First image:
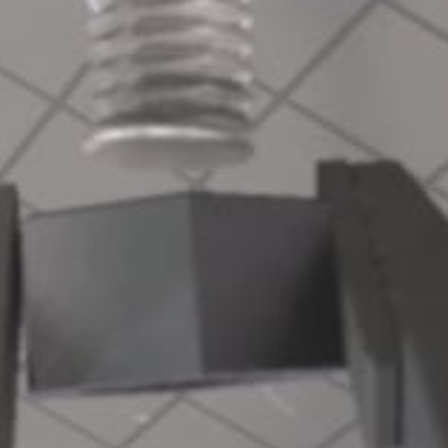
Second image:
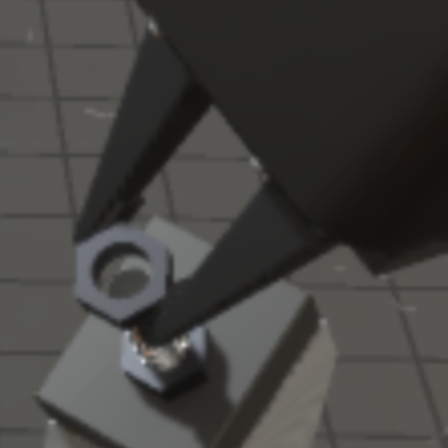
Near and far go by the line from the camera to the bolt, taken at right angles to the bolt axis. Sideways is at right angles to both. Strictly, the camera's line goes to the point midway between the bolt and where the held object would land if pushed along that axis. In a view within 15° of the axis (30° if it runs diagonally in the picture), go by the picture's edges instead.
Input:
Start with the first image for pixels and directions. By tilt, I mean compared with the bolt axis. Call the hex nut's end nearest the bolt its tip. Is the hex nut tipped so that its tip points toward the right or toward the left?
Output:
Its tip points toward the left.
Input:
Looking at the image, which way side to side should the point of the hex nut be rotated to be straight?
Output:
Right
